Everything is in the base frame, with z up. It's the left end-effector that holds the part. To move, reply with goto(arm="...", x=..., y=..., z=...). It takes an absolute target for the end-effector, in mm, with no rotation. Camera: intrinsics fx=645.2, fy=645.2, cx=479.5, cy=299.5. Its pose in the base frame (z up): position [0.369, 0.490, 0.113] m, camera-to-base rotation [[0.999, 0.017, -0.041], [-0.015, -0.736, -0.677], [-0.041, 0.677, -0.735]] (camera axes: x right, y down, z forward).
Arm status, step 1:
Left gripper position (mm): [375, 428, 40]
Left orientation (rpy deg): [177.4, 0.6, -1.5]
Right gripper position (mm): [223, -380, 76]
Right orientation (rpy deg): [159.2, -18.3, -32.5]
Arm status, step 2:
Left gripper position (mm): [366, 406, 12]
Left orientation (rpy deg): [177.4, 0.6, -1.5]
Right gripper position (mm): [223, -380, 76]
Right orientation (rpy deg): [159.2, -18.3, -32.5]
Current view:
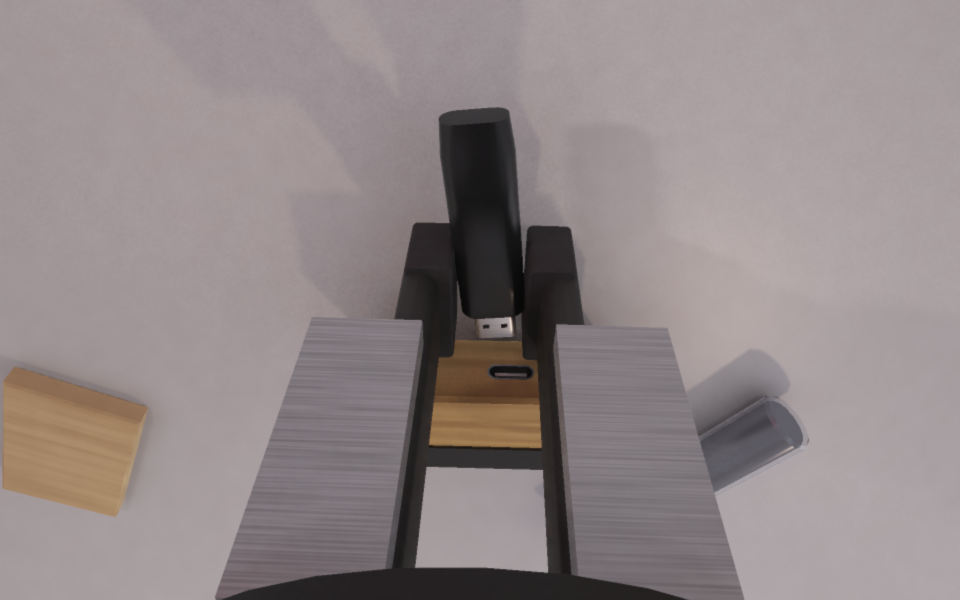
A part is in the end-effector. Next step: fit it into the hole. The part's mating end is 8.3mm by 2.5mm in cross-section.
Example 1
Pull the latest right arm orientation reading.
[159.2, -18.3, -32.5]
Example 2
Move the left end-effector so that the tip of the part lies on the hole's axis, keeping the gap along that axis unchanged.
goto(arm="left", x=369, y=406, z=16)
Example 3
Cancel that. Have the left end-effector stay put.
goto(arm="left", x=366, y=406, z=12)
